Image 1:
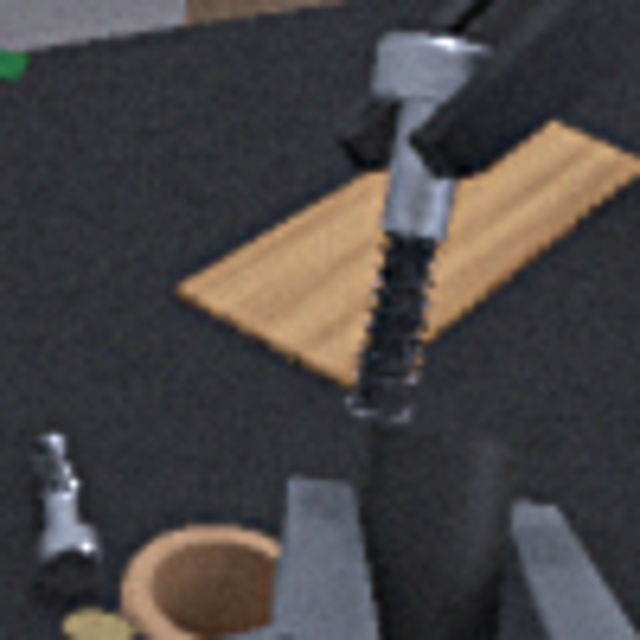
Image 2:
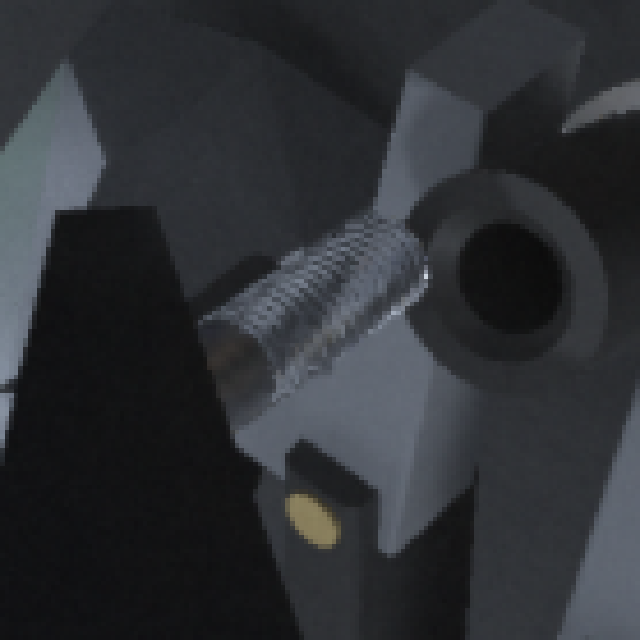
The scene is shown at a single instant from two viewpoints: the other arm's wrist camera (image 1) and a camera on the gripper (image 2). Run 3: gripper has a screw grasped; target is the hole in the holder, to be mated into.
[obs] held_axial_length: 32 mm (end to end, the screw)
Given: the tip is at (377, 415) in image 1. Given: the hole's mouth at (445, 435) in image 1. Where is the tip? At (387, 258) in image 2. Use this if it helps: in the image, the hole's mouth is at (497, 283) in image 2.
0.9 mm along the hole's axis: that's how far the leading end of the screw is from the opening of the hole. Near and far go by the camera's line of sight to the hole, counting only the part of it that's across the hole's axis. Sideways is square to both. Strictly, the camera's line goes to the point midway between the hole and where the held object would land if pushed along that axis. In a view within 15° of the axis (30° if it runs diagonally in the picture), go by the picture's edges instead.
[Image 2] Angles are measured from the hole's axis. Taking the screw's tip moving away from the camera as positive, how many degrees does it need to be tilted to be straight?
5°
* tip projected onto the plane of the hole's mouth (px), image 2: (395, 254)
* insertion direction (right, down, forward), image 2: [0.68, -0.17, 0.72]
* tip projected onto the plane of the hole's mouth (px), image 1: (376, 426)
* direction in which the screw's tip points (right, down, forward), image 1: [-0.19, 0.98, -0.03]
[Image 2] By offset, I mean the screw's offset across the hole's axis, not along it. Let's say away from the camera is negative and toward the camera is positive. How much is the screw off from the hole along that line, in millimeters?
-5.4 mm
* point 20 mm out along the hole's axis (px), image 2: (299, 378)
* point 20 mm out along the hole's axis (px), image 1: (471, 207)
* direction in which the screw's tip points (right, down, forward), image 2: [0.67, -0.32, 0.67]
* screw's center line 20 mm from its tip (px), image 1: (422, 183)
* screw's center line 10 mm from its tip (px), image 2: (290, 325)
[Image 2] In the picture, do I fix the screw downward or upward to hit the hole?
Fix it downward in the picture.
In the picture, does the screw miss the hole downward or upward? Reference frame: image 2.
It misses upward in the picture.
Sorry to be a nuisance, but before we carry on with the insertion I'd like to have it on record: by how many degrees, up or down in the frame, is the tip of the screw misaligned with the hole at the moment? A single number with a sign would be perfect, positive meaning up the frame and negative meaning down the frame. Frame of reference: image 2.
+8°
